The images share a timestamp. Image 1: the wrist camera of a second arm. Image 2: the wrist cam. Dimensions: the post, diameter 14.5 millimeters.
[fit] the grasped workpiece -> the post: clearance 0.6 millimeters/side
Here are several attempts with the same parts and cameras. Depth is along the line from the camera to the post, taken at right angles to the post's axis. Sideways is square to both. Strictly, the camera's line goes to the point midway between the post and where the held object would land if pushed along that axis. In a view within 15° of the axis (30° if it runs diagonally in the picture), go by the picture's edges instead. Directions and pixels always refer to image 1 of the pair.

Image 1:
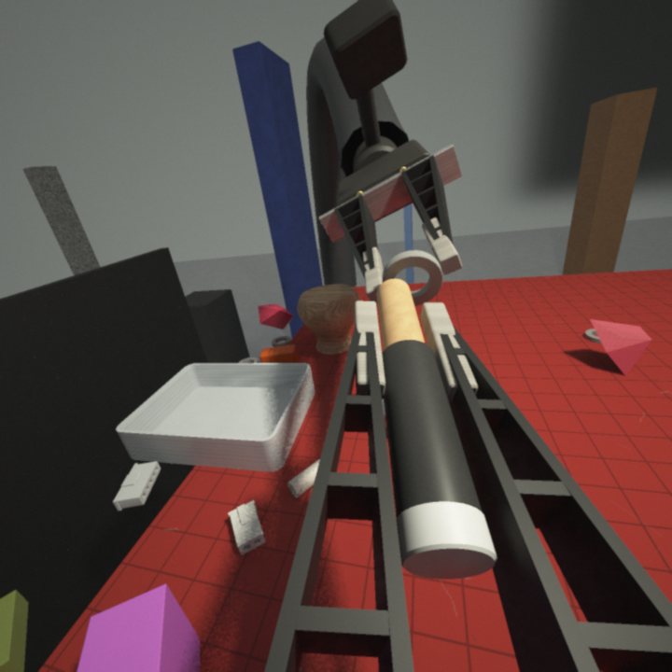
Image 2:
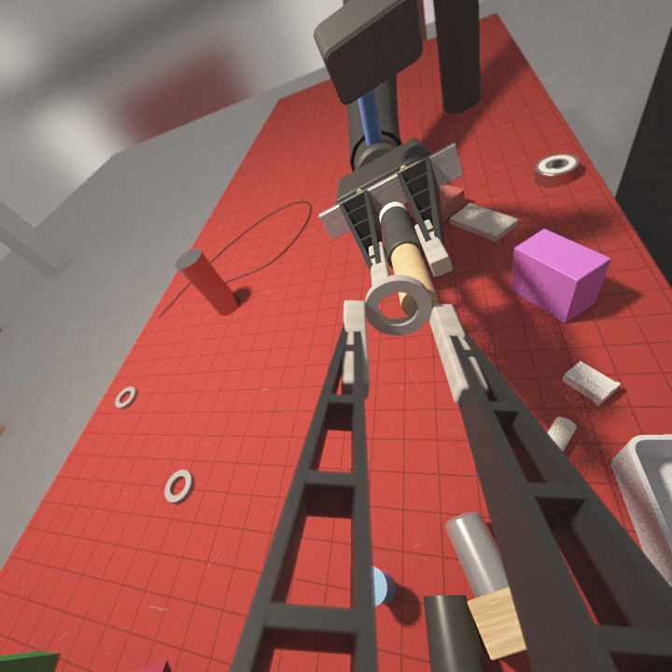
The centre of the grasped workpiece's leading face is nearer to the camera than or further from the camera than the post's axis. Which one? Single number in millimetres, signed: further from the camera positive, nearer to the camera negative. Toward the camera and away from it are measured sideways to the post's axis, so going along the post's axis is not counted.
-1.9
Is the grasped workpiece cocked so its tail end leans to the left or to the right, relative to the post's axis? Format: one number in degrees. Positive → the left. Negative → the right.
-5
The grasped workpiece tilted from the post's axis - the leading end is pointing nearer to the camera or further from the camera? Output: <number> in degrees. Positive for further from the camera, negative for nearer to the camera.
1
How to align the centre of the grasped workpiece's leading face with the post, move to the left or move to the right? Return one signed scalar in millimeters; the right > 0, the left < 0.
-8.9
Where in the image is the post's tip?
(393, 293)
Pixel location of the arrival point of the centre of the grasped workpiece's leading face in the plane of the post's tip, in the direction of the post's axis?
(412, 284)
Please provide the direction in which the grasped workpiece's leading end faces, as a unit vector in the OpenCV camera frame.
[-0.11, 0.66, -0.74]
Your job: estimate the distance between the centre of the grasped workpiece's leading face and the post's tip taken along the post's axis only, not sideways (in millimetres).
1.2 mm

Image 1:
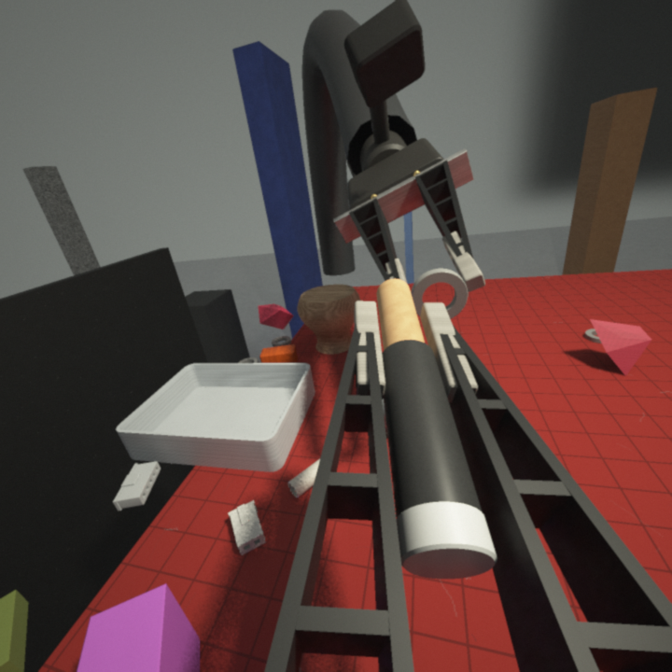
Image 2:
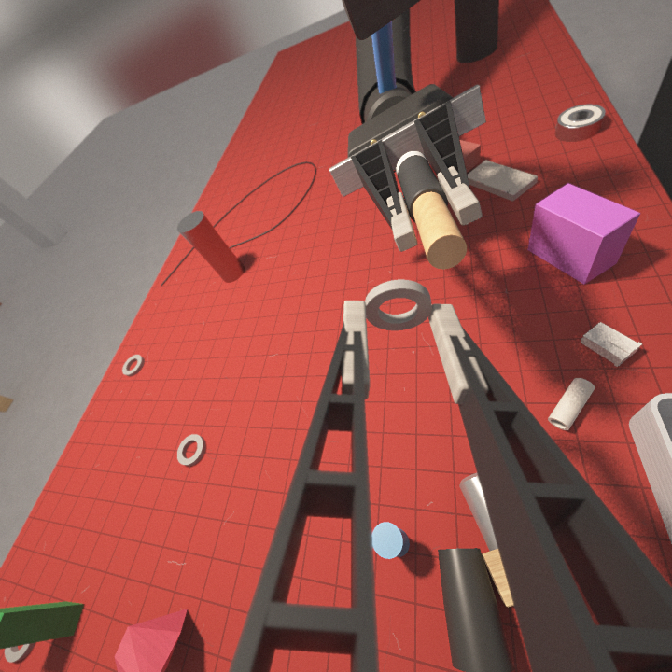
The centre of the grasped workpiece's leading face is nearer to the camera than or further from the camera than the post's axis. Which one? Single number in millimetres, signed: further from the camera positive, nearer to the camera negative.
15.9
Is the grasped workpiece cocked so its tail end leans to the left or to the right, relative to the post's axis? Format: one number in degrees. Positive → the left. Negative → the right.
-1
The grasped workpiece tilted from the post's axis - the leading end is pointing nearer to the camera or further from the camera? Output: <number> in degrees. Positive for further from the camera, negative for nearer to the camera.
-11
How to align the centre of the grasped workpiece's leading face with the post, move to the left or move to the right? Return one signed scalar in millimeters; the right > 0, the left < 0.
-18.7
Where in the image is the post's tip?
(393, 293)
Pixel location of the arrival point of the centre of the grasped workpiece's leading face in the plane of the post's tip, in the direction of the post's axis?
(443, 308)
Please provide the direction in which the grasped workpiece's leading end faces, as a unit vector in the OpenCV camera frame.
[-0.14, 0.48, -0.87]
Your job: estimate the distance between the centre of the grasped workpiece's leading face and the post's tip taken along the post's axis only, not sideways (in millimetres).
8.8 mm

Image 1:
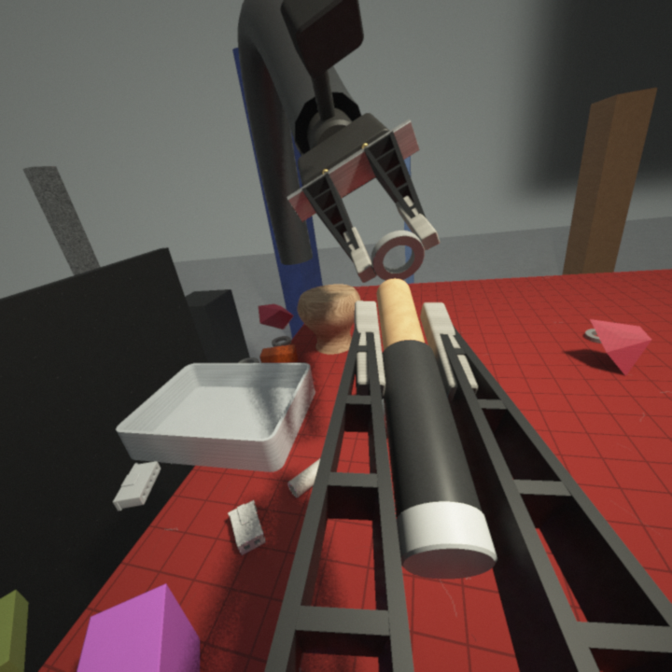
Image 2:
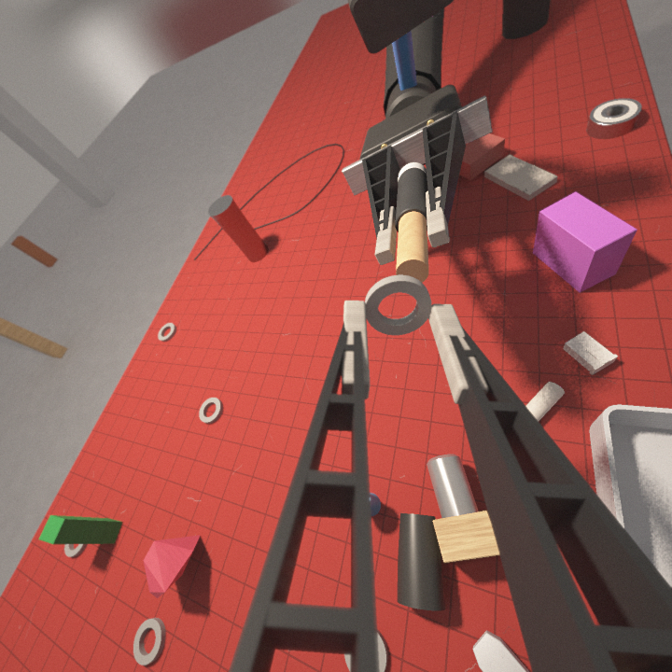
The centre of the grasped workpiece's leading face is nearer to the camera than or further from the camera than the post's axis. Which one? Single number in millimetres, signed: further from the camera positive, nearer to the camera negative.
-3.0
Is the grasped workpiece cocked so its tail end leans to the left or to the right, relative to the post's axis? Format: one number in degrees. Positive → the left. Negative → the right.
8
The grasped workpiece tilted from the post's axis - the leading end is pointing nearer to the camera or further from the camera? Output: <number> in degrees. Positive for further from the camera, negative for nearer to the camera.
8
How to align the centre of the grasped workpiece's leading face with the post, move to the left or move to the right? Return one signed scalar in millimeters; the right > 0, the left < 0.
-6.0
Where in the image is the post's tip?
(393, 293)
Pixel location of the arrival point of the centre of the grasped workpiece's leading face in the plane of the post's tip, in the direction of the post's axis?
(405, 284)
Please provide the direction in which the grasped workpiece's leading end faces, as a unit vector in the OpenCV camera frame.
[0.13, 0.69, -0.71]
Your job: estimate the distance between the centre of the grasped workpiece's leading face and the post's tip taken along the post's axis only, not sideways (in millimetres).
23.5 mm

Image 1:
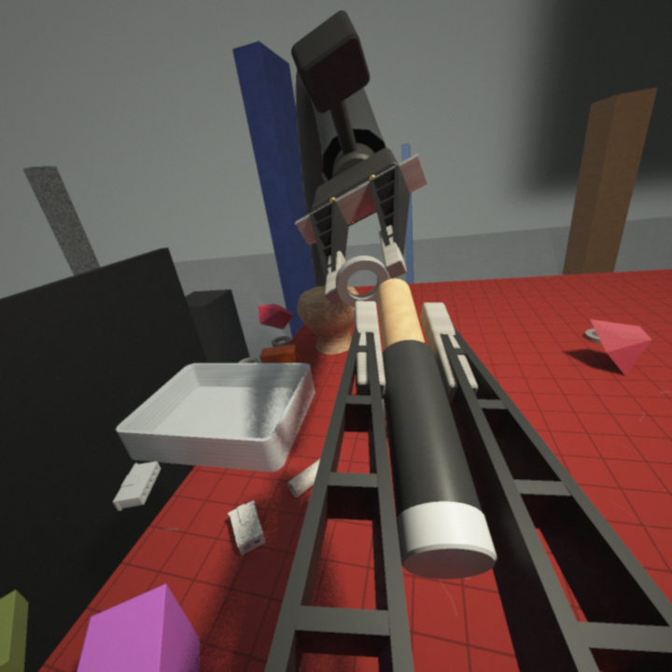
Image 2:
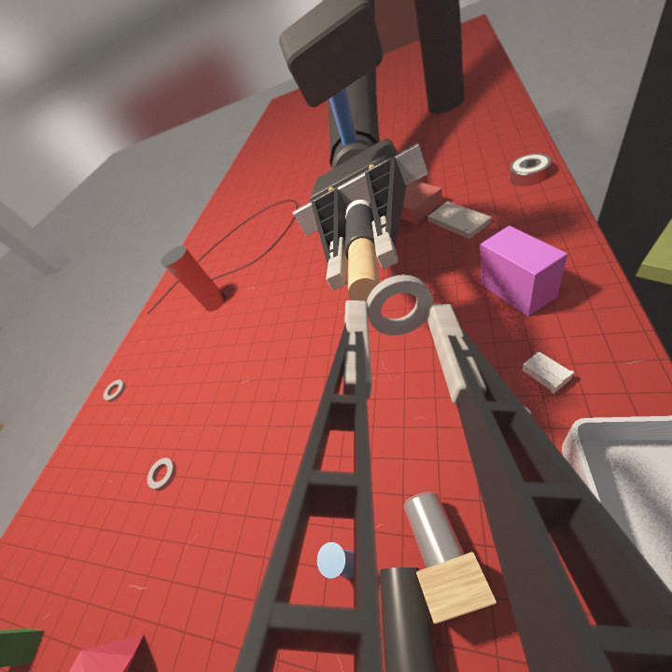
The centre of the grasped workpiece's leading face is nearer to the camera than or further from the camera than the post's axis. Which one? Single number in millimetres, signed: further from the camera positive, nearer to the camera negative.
0.7
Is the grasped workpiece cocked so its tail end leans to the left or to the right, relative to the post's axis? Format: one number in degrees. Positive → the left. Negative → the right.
8
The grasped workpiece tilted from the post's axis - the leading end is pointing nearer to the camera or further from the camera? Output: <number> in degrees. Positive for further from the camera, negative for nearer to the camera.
-3
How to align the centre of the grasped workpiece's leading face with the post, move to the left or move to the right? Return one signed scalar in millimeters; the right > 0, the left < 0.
13.0
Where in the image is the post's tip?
(393, 293)
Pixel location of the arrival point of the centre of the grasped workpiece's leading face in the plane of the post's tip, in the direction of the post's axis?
(364, 299)
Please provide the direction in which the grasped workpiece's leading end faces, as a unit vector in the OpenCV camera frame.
[0.08, 0.57, -0.82]
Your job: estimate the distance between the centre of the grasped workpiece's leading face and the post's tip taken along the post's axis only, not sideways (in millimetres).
12.4 mm

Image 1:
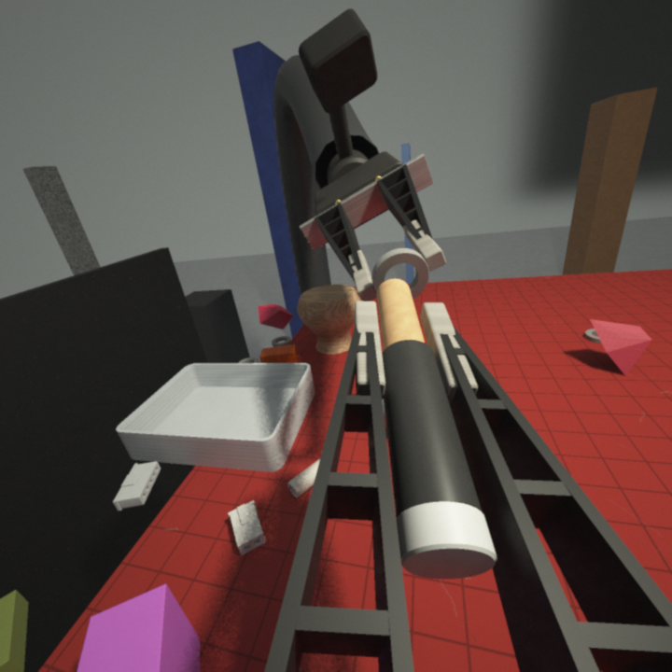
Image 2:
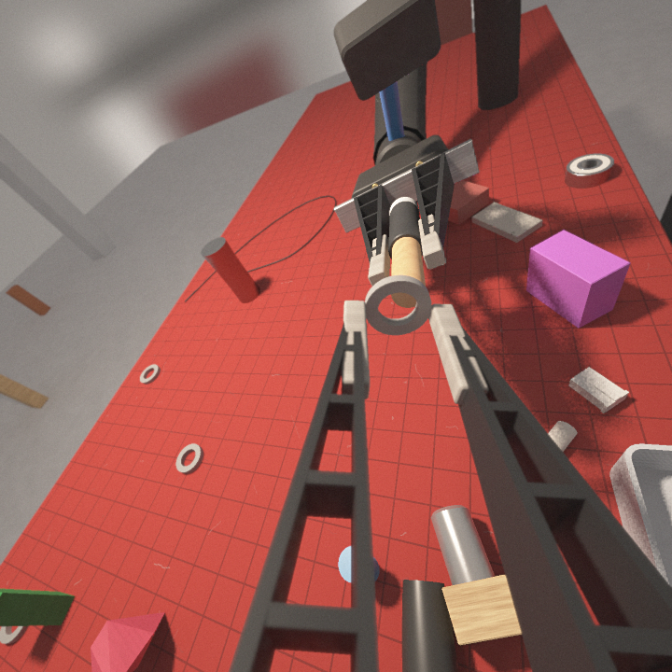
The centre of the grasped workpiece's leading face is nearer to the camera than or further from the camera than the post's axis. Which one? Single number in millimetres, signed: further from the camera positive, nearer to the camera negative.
-1.0
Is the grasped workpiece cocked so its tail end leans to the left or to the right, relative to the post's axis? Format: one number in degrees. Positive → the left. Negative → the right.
6
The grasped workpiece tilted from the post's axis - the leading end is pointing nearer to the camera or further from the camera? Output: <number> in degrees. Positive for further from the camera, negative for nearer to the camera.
-1
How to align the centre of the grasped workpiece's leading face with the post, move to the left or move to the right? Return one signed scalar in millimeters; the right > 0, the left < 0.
-4.8
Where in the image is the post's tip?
(393, 293)
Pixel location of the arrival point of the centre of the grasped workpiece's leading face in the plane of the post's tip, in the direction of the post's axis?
(403, 288)
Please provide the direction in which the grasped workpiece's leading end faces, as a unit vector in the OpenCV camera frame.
[0.05, 0.59, -0.80]
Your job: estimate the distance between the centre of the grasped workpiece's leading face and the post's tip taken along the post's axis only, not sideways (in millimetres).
8.3 mm
